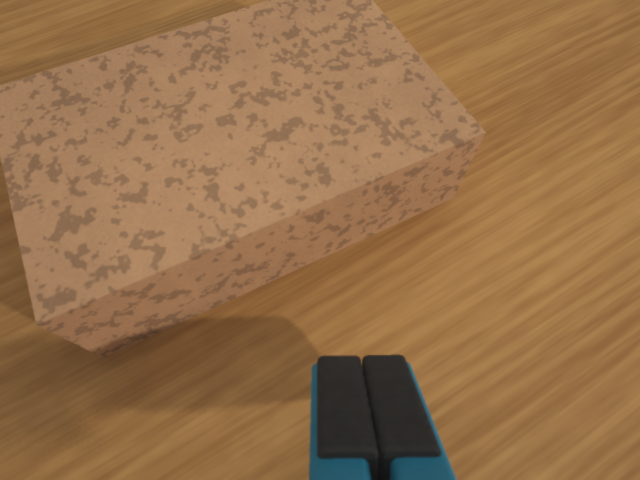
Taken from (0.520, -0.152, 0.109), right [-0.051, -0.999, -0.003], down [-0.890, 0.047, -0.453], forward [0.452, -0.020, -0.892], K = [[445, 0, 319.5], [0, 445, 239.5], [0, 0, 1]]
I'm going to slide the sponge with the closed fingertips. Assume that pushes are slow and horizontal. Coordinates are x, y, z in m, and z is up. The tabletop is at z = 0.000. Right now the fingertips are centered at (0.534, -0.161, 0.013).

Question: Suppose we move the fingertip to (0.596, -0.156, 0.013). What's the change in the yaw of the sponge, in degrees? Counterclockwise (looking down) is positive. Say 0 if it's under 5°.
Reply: 23

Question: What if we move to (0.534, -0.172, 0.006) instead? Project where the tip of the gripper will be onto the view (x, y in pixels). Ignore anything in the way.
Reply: (406, 388)

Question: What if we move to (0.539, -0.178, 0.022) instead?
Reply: (449, 347)
